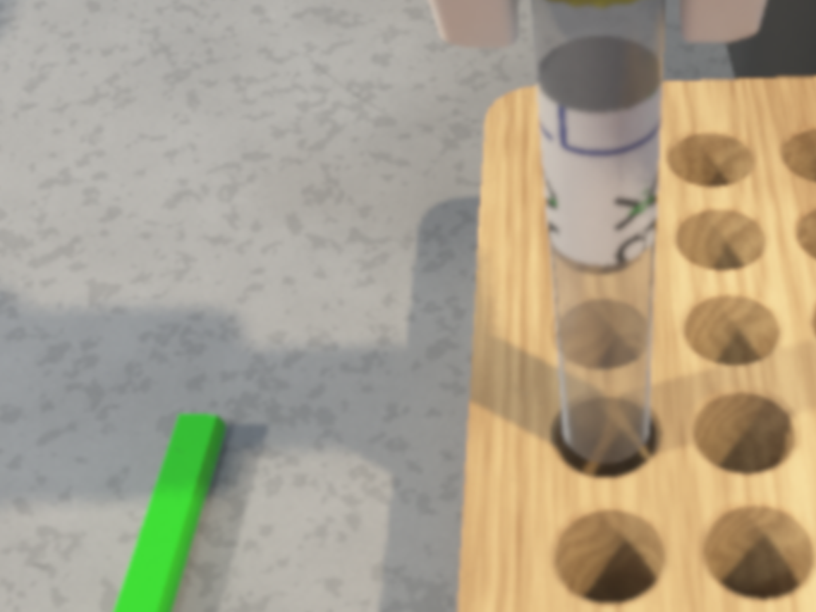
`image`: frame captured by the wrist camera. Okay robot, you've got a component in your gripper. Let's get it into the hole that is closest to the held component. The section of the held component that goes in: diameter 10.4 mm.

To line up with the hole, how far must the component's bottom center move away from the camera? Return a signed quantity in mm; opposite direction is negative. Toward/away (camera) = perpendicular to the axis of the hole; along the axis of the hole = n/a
-0.1

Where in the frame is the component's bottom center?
(606, 431)

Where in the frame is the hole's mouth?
(606, 433)

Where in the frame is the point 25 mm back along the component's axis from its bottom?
(603, 281)

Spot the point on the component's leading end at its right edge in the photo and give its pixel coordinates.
(644, 430)

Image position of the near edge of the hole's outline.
(607, 475)

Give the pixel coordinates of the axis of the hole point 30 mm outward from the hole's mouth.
(601, 246)

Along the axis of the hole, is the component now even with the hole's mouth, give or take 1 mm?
Yes

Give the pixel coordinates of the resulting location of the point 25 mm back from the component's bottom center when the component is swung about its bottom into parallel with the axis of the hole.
(602, 281)

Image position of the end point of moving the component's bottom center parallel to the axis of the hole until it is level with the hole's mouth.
(606, 432)

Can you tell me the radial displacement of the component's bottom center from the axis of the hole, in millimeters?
0.1
